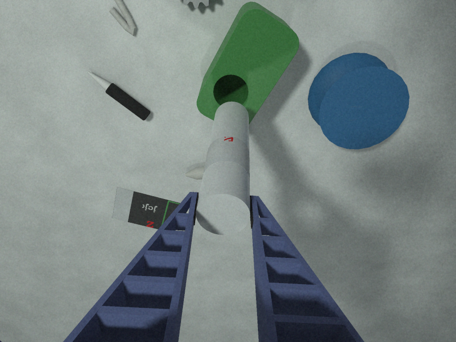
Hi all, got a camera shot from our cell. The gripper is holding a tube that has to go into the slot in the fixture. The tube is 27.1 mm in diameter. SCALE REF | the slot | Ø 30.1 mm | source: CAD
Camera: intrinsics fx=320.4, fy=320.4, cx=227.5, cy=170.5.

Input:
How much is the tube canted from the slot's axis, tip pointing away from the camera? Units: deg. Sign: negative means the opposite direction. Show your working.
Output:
If it were straight, the tube would be seen about 23° from end-on
It's seen about 24° from end-on
Its back end leans 24 - 23 = 1° further from the camera, so its tip points nearer to the camera
Answer: -1

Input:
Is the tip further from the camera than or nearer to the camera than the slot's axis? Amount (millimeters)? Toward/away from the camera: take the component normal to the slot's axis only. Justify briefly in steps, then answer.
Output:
Tip at (231, 117), slot at (230, 92)
Gap along the axis ≈ 28.9 mm
Pushed straight in, it lands at (232, 104)
Its miss has a component of 11.9 px further from the camera
Scale that way ≈ 1.11 px/mm
Offset = 11.9 / 1.11 = 10.7 mm
Answer: Further, 10.7 mm

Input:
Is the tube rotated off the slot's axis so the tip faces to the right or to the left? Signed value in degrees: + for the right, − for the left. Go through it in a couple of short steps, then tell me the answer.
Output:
Tip at (231, 117)
50 mm back along its center line: (229, 148)
If it were straight, that would be at (231, 146)
The difference has a component of 2.1 px to the left
At about 1.49 px/mm, that's 2.1 / 1.49 = 1.4 mm
Its back end leans asin(1.4 / 50) = 2° that way, so its tip points to the right
Answer: +2

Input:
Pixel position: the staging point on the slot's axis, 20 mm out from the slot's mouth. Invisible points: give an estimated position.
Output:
(230, 100)

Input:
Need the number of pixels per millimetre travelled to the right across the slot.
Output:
1.2

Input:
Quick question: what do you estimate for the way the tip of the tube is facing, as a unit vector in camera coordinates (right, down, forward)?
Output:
[0.05, -0.56, 0.83]

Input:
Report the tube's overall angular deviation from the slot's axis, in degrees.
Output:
2°
